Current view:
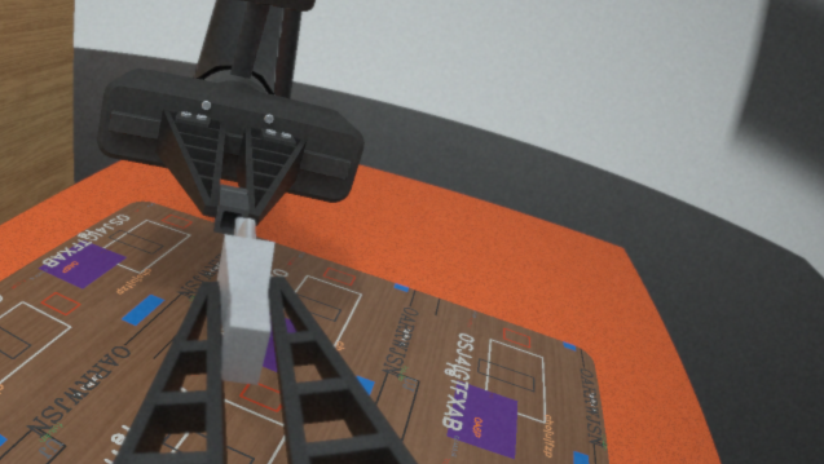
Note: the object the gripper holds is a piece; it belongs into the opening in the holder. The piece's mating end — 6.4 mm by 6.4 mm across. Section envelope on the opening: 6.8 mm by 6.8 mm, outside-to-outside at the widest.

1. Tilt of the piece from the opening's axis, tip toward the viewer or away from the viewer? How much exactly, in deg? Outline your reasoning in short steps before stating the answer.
If it were straight, the piece would be seen about 23° from end-on
It's seen about 22° from end-on
Its rear end leans 23 - 22 = 1° toward the viewer, so its tip points away from the viewer
=> Away, 1 deg
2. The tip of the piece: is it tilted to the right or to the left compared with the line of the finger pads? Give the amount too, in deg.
Right, 2 deg
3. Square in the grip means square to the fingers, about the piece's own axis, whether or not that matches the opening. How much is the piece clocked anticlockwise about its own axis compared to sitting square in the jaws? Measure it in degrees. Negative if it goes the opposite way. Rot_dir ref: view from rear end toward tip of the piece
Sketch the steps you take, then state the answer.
Across its tip, its midline runs from (235, 225) to (253, 228)
Square in the fingers, that would run from (234, 227) to (254, 226)
So it's rolled about 14° clockwise
=> -14
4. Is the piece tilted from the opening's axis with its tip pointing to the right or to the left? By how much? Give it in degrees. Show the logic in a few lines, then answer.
Tip at (244, 227)
50 mm back along its center line: (244, 303)
If it were straight, that would be at (249, 306)
The difference has a component of 4.8 px to the left
At about 4.09 px/mm, that's 4.8 / 4.09 = 1.2 mm
Its rear end leans asin(1.2 / 50) = 1° that way, so its tip points to the right
=> Right, 1 deg
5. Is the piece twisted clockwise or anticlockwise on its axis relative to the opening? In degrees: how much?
Anticlockwise, 3 deg
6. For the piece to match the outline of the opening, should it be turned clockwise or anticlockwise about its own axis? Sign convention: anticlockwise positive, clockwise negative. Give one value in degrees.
-3
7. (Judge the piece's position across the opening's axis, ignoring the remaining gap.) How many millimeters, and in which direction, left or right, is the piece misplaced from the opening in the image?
4.3 mm, right
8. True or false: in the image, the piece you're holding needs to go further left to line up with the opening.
True
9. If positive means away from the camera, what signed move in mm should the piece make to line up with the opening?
-1.3 mm
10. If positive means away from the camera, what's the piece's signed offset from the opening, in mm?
+1.3 mm
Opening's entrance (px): (231, 221)
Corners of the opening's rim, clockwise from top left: (223, 210), (243, 214), (239, 232), (219, 228)
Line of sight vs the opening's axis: 22 deg
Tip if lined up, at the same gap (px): (231, 223)
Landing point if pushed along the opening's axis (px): (244, 224)
